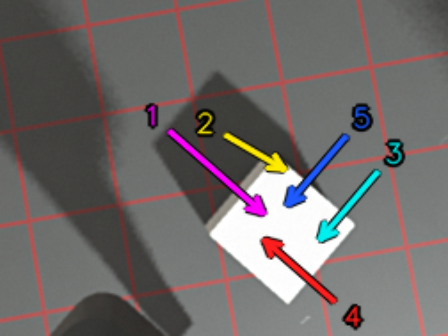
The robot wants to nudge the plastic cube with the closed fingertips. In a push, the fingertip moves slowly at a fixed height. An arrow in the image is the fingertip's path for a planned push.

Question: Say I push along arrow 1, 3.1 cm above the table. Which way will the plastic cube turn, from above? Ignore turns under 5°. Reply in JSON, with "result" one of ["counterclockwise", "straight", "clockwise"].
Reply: {"result": "straight"}
